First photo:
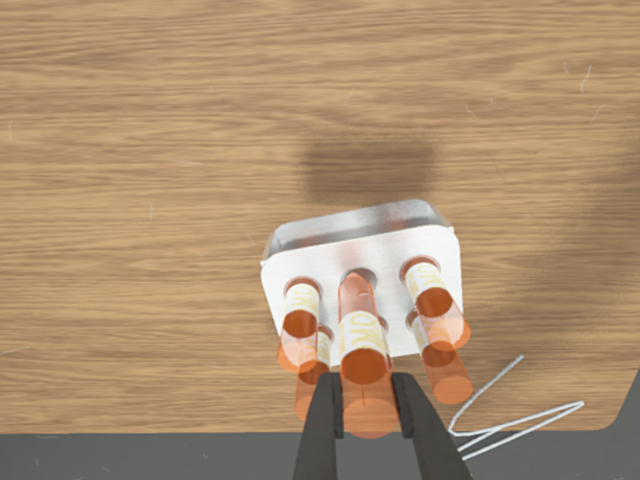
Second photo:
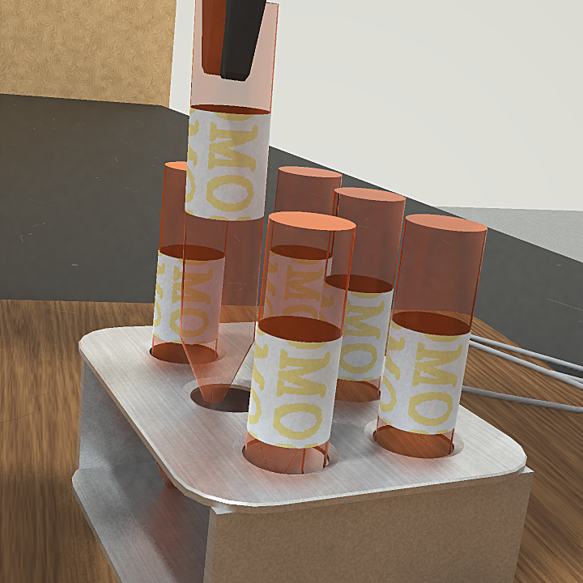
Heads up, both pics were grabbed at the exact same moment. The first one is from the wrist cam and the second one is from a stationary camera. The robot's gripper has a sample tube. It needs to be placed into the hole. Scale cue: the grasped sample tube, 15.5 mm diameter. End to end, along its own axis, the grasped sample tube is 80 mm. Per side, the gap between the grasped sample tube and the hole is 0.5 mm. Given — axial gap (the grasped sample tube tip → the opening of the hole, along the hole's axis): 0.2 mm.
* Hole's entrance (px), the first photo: (360, 283)
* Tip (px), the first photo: (353, 276)
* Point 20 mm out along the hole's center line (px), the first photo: (364, 308)
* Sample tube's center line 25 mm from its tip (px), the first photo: (356, 305)
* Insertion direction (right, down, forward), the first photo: [0.01, -0.42, 0.91]
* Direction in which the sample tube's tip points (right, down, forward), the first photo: [0.03, -0.39, 0.92]
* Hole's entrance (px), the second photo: (229, 393)
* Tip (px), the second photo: (213, 399)
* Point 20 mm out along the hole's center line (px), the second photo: (237, 304)
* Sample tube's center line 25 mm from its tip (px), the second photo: (220, 284)
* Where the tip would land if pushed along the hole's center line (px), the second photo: (213, 400)
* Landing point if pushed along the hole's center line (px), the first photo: (353, 276)
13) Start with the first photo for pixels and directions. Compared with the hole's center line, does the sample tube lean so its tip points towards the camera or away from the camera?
Away
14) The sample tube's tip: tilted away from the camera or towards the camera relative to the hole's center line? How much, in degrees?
2° away
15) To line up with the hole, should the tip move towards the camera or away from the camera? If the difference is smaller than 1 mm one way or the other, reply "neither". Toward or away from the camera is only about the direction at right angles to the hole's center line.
Away
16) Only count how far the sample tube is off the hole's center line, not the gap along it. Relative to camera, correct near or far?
Far
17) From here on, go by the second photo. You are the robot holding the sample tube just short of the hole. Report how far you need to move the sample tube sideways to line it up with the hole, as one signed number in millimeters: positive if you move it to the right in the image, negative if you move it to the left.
+3.2 mm
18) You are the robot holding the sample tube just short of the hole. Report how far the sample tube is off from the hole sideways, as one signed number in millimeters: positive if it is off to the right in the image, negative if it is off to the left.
-3.2 mm
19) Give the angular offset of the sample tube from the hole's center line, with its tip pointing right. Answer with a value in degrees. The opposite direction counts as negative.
2
